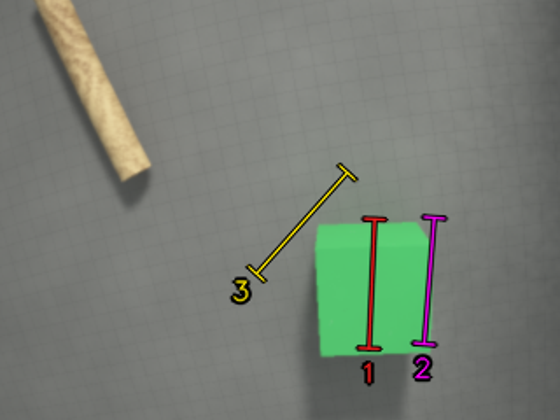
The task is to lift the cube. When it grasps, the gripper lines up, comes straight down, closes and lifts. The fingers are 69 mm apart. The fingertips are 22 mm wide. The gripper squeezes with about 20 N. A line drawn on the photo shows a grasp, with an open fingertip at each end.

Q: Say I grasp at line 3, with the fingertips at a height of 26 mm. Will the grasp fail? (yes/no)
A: yes
